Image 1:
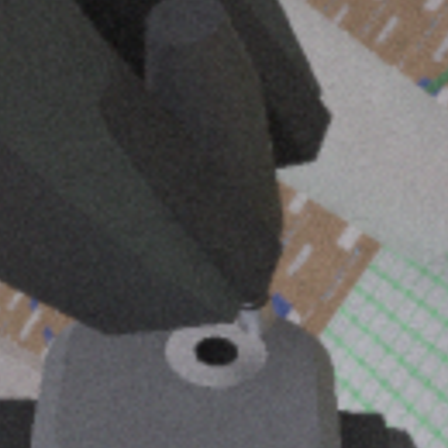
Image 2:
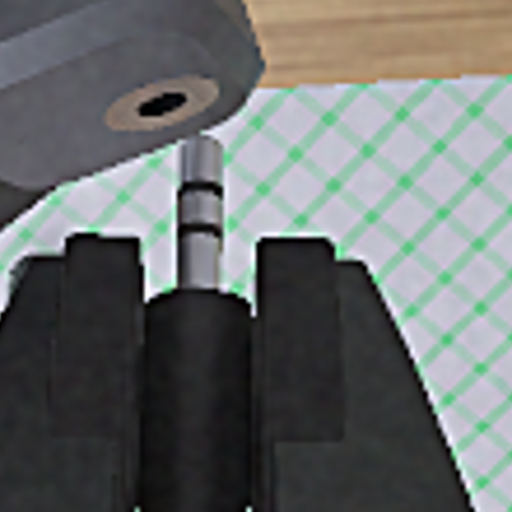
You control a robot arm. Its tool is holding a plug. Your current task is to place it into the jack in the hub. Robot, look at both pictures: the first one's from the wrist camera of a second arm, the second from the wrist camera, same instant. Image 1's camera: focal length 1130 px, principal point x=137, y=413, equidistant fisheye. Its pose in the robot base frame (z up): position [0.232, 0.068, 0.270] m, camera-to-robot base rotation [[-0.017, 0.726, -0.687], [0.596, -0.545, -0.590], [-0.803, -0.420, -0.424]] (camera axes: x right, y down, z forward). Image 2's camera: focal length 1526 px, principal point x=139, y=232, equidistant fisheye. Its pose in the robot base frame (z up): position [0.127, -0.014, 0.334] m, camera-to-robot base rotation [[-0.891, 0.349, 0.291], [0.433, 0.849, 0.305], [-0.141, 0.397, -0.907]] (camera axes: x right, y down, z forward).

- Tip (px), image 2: x=201, y=141
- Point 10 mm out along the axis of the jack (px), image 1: x=220, y=267
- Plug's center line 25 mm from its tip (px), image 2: x=195, y=448
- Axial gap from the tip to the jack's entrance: 2.7 mm
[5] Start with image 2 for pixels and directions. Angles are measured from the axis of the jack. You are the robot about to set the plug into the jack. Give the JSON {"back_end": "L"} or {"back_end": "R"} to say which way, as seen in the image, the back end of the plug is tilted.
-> {"back_end": "L"}
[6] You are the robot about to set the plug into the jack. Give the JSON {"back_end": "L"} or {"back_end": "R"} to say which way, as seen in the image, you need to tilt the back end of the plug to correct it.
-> {"back_end": "R"}
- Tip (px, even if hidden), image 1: x=256, y=321
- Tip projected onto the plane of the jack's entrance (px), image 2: x=191, y=111
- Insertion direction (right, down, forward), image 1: [0.01, 0.69, 0.73]
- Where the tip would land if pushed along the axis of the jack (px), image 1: x=254, y=343
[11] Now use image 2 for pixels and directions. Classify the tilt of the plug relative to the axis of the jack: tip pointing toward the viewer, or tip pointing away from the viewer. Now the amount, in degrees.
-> Away, 8°
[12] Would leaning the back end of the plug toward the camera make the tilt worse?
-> Yes
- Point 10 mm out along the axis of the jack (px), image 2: x=197, y=222
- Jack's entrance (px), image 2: x=162, y=104
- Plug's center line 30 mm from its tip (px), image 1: x=201, y=84
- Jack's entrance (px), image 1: x=216, y=351
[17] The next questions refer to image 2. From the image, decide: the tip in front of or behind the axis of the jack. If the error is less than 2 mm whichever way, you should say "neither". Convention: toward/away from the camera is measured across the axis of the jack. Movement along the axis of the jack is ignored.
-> Behind
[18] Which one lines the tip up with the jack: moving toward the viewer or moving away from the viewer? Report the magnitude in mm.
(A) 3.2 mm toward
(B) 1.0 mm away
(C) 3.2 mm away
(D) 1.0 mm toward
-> A
